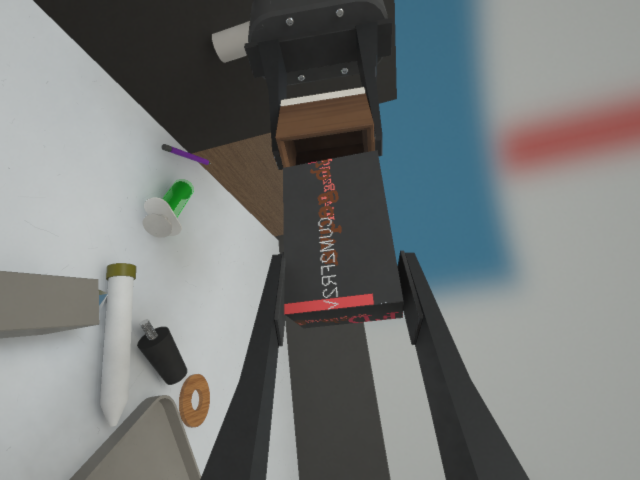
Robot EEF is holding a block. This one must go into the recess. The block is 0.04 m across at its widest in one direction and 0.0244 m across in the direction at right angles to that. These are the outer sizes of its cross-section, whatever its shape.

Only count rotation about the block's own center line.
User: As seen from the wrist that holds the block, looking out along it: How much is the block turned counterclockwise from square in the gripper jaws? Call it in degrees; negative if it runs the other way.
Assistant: +11
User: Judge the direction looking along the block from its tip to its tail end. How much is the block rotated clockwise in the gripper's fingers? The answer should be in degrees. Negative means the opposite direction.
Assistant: +11
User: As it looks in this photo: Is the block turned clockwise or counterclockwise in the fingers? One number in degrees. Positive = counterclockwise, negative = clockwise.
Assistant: +11
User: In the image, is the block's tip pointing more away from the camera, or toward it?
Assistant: Away
